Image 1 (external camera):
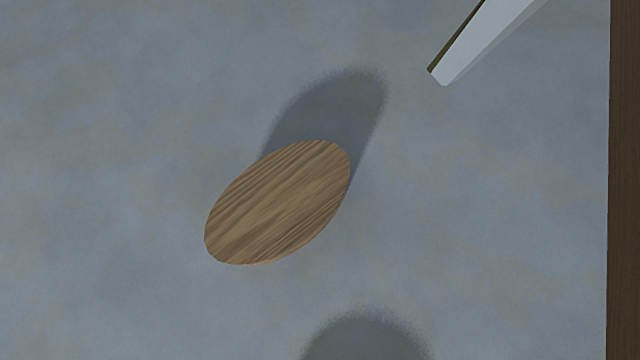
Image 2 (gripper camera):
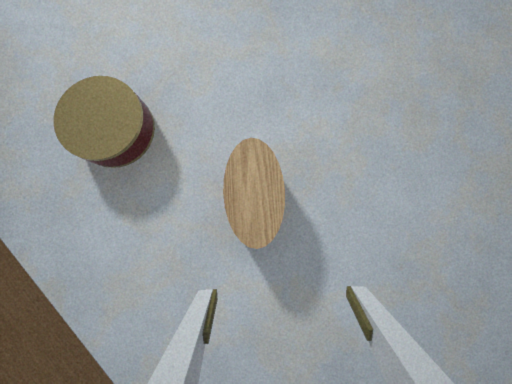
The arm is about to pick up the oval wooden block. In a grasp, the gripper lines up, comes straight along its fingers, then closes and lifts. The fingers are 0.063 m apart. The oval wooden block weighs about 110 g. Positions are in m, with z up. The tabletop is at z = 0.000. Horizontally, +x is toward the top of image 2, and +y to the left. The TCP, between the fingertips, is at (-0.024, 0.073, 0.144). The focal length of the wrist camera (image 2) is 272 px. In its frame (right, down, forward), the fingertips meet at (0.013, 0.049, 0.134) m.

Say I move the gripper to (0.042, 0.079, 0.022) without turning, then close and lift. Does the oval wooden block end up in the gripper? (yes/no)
no
